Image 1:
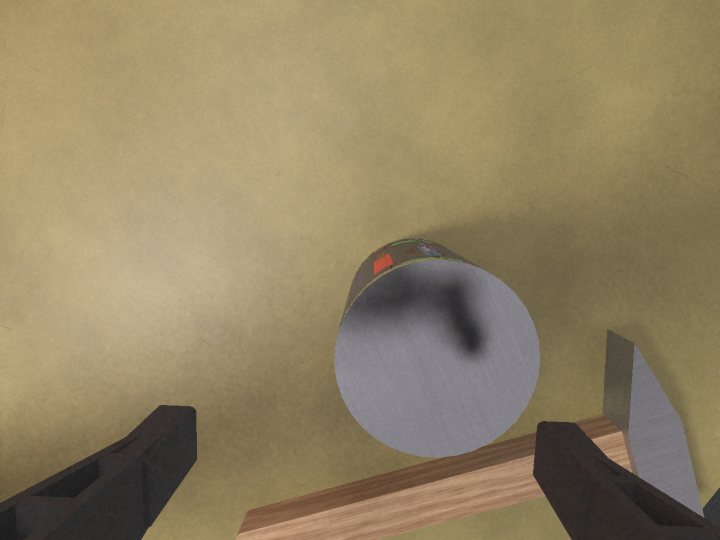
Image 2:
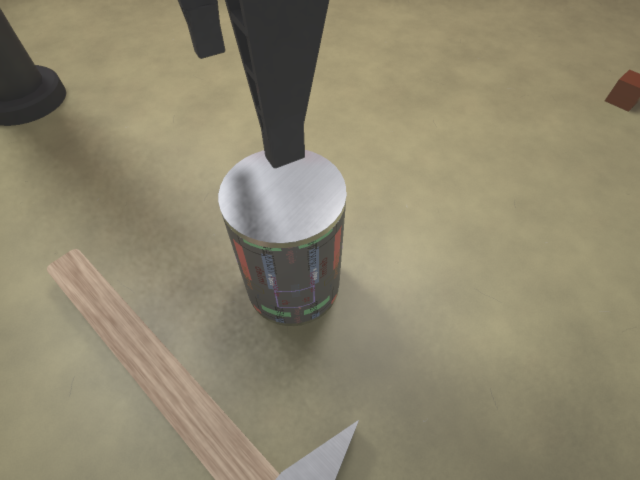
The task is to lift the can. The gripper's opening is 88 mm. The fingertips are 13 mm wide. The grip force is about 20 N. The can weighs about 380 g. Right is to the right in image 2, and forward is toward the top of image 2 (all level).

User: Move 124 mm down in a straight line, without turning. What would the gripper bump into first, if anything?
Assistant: The can
